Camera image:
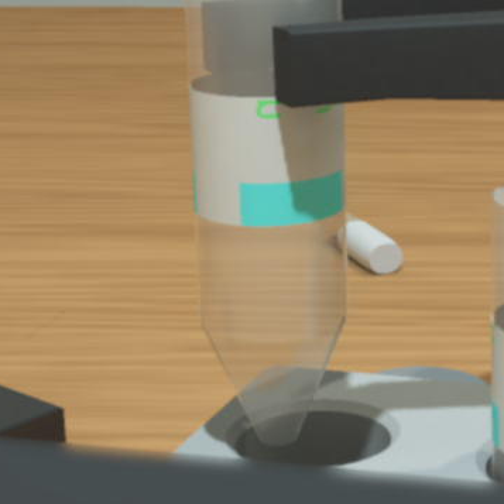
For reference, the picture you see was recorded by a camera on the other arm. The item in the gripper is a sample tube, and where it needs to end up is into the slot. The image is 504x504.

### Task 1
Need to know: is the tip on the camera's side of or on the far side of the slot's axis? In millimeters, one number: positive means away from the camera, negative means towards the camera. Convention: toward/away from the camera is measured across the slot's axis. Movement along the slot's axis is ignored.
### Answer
-2.3
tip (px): [278, 438]
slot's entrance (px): [313, 432]
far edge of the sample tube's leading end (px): [278, 431]
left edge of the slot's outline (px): [234, 436]
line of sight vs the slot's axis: 67°
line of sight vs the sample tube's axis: 67°
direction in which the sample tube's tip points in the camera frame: [-0.01, 0.97, 0.25]
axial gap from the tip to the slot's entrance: 0.2 mm
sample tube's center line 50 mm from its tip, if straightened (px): [269, 191]
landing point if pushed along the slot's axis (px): [278, 439]
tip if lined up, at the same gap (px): [313, 431]
